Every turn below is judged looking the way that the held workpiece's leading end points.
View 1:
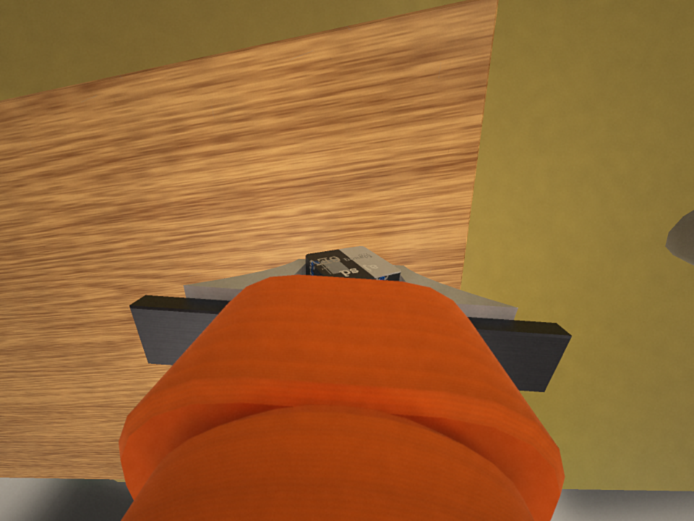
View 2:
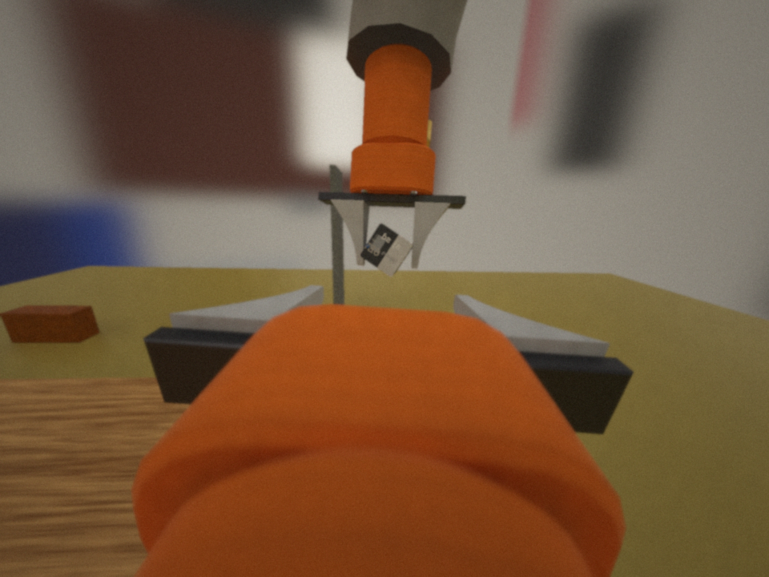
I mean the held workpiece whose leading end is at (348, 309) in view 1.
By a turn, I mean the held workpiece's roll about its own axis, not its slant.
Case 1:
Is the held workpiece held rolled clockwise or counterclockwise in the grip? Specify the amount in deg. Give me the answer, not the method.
31 degrees counterclockwise
